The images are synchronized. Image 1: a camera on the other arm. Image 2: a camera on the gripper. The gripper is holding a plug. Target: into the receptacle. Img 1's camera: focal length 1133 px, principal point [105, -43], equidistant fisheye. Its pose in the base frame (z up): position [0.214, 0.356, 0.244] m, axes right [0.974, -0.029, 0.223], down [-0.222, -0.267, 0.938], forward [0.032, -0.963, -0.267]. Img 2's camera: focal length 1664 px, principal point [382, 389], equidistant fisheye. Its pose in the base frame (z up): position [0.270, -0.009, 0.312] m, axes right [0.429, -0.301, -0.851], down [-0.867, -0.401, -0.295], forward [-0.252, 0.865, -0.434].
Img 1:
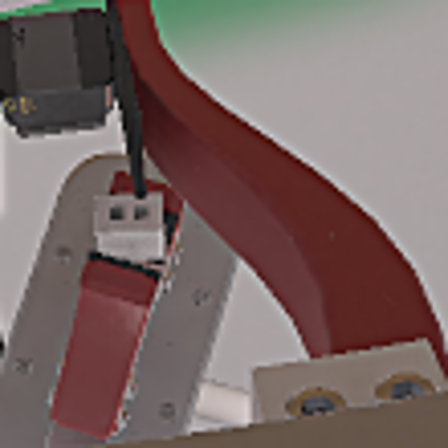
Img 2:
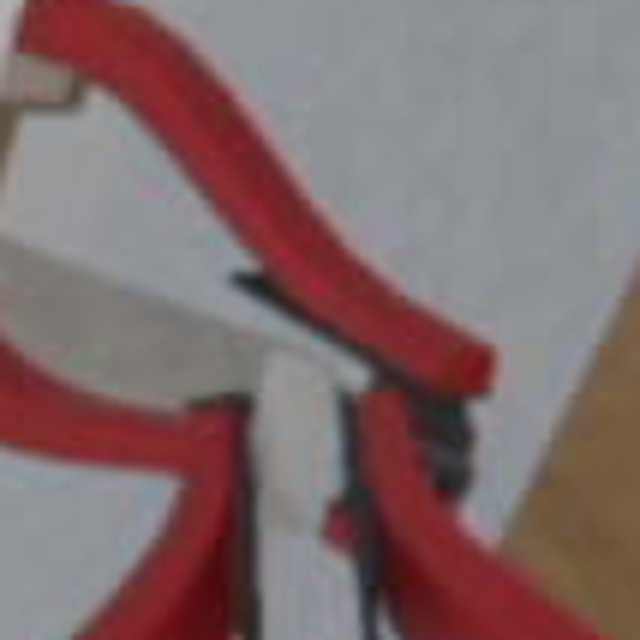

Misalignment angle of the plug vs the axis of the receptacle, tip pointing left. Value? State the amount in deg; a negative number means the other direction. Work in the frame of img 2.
1.2

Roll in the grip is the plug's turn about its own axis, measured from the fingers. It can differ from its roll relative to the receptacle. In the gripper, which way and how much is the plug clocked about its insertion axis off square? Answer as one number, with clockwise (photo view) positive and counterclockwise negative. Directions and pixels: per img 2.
19.2°

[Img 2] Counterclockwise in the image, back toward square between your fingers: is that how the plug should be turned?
Yes

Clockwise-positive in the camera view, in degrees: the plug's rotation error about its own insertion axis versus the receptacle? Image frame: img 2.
-6.0°

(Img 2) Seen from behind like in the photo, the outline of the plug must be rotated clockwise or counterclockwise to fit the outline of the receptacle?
clockwise

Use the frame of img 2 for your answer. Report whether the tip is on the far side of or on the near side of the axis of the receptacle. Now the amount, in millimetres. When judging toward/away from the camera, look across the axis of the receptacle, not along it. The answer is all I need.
18.3 mm to the near side

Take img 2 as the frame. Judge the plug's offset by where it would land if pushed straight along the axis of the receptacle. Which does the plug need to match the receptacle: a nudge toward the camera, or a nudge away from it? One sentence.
It needs a nudge away from the camera.

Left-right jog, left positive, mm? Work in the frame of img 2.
-13.1 mm

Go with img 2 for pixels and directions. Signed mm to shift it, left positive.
-13.1 mm

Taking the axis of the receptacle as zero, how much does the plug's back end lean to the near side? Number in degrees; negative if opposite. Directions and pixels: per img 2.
1.8
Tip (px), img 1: [129, 212]
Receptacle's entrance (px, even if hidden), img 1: [58, 105]
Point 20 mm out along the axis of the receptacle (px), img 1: [62, 142]
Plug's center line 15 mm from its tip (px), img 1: [130, 233]
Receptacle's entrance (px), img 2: [416, 512]
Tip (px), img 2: [288, 397]
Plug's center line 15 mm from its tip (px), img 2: [295, 448]
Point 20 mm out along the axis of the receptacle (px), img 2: [435, 594]
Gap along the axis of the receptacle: 0.5 mm
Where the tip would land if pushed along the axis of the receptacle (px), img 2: [288, 396]
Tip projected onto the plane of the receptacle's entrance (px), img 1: [129, 211]

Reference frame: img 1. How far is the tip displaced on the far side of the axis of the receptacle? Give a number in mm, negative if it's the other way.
-19.4
